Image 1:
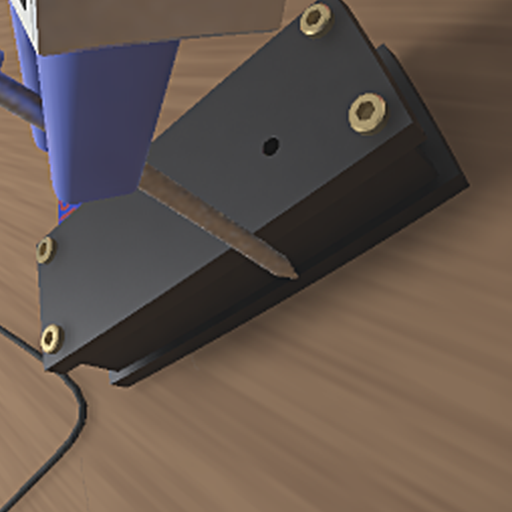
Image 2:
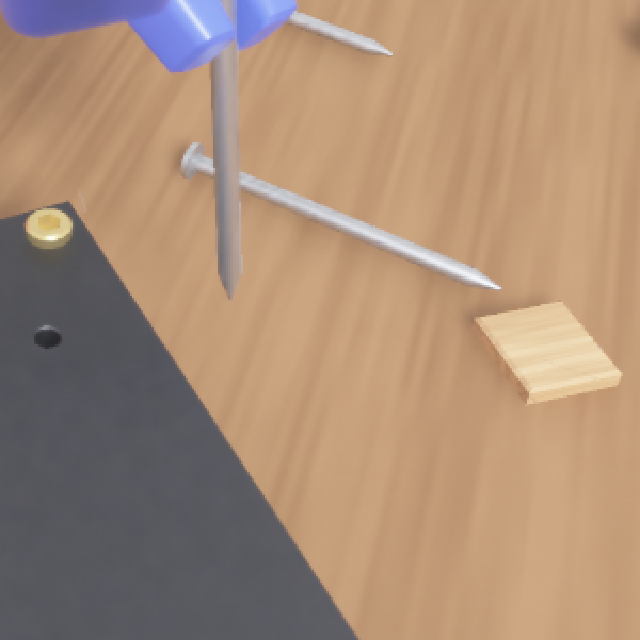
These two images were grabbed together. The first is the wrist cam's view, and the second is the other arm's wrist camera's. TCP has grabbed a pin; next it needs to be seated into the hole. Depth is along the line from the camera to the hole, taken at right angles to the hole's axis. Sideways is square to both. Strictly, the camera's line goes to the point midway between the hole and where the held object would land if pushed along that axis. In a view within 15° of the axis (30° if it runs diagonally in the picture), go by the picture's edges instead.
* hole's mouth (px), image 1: (270, 146)
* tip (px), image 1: (296, 277)
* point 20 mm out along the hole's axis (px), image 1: (192, 96)
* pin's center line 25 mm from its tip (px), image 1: (193, 208)
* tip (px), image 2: (230, 298)
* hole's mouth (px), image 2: (47, 337)
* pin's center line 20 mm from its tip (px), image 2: (227, 182)
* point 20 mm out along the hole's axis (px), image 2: (45, 222)
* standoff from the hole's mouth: 0.2 mm
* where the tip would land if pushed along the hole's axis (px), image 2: (230, 299)
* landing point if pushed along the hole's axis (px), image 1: (297, 277)
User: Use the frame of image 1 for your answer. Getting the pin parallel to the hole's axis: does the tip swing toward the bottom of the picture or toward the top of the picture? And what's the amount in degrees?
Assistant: 5.5° up
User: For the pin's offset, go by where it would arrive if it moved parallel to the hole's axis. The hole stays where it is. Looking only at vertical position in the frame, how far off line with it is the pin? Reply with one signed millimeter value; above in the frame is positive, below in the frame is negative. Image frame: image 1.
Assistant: -16.6 mm
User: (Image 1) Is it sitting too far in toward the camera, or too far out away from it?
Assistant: Too far in toward the camera
